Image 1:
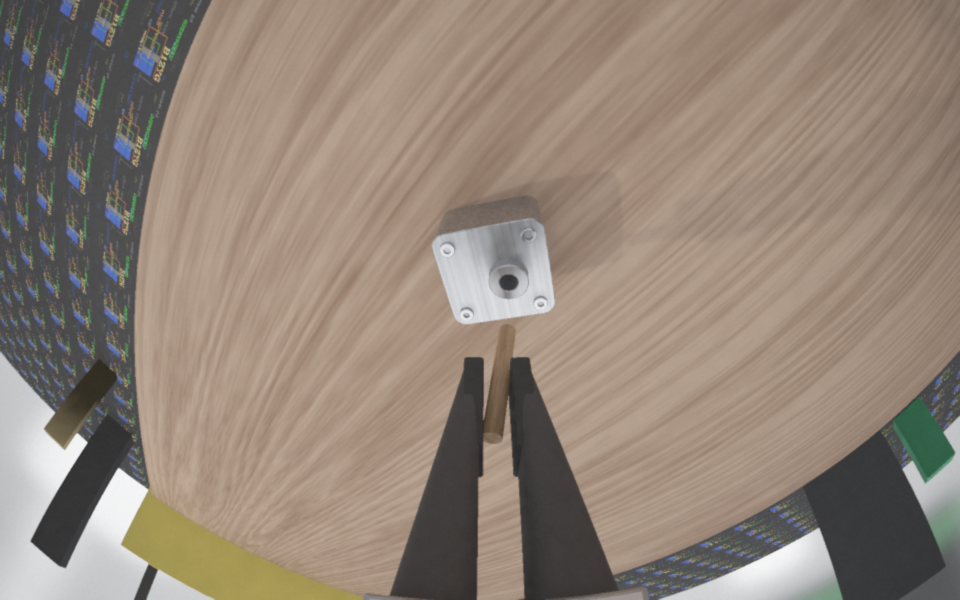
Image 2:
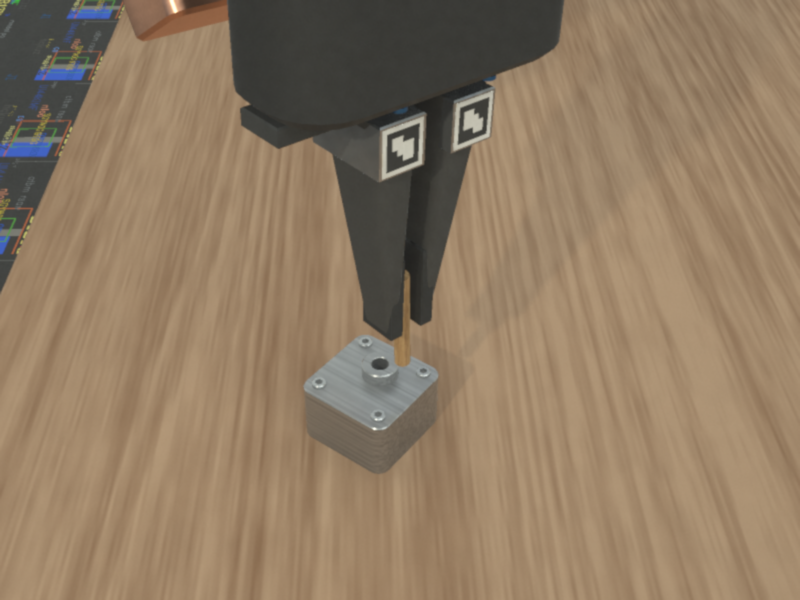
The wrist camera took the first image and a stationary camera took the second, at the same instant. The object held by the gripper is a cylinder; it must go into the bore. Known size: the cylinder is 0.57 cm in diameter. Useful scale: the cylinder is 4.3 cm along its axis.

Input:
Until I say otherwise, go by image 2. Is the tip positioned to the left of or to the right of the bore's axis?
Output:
right

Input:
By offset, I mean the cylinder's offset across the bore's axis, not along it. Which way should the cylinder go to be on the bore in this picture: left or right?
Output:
left

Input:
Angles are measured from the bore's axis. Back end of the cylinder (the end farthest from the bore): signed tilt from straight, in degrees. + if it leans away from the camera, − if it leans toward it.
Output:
-5.7°

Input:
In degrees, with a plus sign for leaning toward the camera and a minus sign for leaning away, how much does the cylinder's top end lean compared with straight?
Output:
+5.7°

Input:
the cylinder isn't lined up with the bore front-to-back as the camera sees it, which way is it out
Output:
forward, toward the camera

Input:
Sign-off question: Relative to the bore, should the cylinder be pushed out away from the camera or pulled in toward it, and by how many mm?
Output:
Out away from the camera, 9.3 mm
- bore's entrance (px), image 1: (508, 283)
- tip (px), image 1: (507, 330)
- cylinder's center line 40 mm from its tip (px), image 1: (493, 430)
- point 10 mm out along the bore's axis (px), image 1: (508, 299)
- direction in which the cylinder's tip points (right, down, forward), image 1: [0.14, -0.60, 0.79]
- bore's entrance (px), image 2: (380, 363)
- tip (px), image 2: (402, 360)
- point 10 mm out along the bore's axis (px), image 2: (380, 343)
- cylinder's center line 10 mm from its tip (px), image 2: (402, 342)
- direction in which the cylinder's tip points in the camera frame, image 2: [0.02, 0.70, 0.72]
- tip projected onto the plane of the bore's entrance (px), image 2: (402, 381)
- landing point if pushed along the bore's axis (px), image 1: (507, 312)

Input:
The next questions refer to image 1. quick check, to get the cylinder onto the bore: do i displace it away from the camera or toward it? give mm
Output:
toward the camera, 12.4 mm

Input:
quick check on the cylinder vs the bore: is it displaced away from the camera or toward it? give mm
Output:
away from the camera, 12.4 mm
